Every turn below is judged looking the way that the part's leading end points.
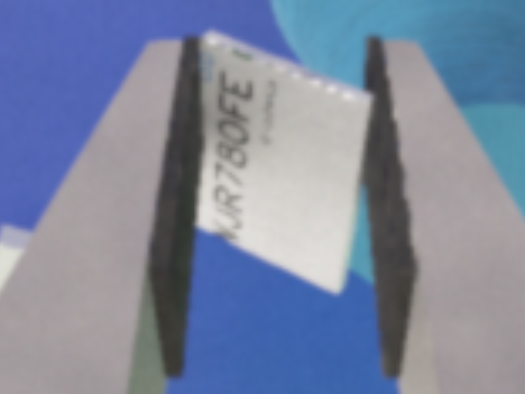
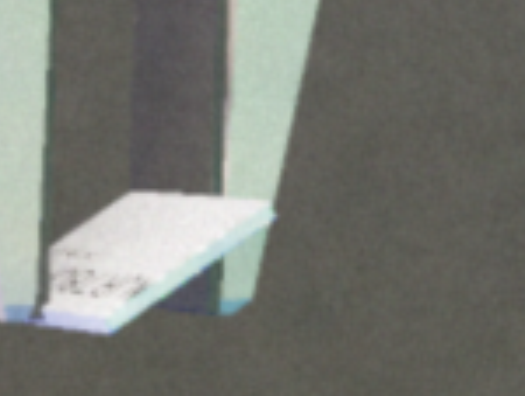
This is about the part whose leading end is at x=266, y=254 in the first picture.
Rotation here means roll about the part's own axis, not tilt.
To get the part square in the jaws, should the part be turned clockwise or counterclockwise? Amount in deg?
31° counterclockwise
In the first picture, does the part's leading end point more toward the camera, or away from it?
Away
